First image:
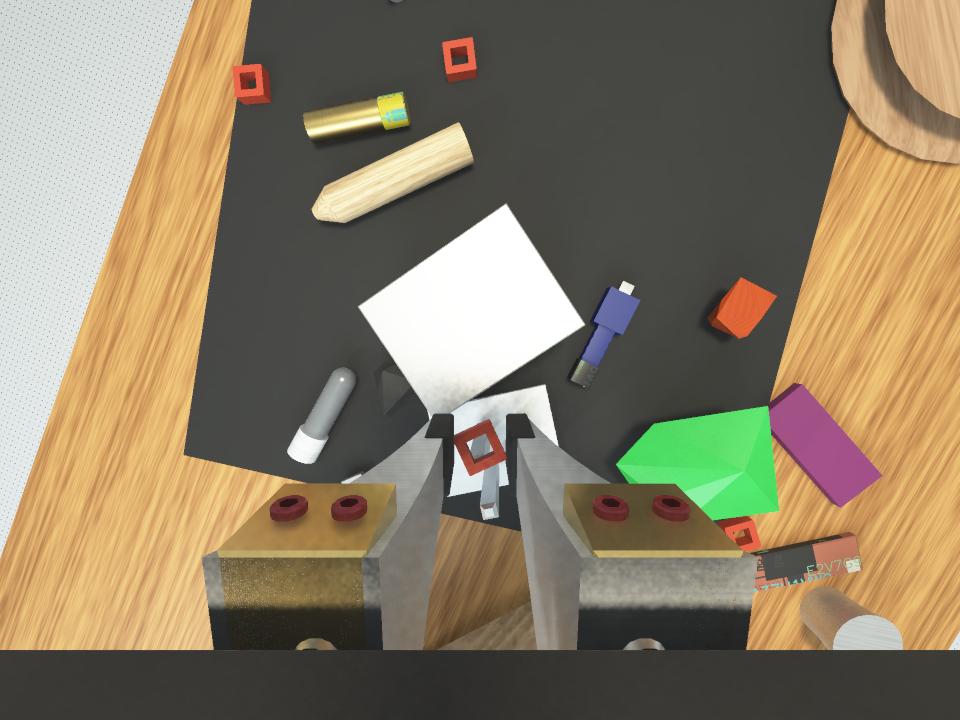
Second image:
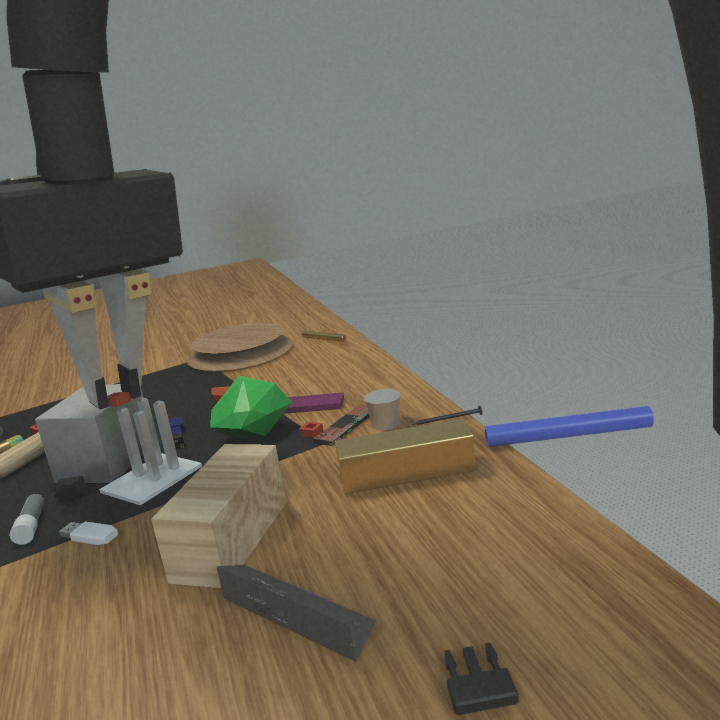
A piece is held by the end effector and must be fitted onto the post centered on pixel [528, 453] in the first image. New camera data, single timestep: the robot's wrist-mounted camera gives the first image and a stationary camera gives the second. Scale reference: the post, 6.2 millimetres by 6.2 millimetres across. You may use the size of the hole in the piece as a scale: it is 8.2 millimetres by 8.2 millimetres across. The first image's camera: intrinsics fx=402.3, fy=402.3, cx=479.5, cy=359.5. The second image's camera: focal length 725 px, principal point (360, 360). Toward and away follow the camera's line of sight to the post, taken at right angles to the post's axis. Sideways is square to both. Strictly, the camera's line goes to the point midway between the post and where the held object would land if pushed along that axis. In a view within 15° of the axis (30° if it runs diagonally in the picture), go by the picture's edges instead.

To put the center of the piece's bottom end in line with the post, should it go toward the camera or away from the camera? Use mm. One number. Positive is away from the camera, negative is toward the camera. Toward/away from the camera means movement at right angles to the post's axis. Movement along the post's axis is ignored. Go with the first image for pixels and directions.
4.3
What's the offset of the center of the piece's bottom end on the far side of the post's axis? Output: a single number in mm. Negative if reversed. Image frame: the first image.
-4.3
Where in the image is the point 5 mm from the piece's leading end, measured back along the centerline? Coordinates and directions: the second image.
(116, 397)
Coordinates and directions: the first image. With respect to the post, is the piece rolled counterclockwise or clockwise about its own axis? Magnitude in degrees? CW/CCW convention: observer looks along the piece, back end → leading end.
counterclockwise, 12 degrees
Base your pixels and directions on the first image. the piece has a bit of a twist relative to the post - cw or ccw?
ccw
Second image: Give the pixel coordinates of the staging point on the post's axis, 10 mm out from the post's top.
(138, 386)
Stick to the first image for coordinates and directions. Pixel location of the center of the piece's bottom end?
(479, 445)
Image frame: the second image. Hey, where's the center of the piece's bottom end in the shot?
(117, 403)
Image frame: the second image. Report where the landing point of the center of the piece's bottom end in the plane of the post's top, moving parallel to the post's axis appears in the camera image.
(118, 405)
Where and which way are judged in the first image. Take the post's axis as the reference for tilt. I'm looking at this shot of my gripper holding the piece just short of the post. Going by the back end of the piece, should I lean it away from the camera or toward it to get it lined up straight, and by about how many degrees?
Away from the camera, 5°
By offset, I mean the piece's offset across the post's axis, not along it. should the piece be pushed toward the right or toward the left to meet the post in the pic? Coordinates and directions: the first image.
toward the right
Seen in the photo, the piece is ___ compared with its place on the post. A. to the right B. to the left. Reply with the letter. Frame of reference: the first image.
B
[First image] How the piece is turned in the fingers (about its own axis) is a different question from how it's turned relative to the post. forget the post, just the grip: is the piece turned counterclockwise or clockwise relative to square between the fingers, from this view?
counterclockwise
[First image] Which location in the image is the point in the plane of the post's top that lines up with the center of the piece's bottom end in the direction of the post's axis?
(480, 443)
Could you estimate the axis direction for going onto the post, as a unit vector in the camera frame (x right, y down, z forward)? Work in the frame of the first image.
[0.05, -0.07, 1.00]
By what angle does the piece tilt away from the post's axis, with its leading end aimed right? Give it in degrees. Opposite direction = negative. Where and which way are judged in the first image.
-4
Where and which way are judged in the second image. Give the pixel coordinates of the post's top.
(141, 398)
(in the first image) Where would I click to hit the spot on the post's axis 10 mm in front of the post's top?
(530, 462)
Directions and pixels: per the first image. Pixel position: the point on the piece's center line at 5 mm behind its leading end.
(479, 447)
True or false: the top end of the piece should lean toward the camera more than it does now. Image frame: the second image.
True
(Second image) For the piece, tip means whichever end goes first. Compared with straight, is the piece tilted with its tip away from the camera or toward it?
It's tilted with its tip toward the camera.
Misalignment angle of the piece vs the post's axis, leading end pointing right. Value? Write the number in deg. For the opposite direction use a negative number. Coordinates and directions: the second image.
-1
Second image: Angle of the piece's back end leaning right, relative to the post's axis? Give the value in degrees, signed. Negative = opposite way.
1
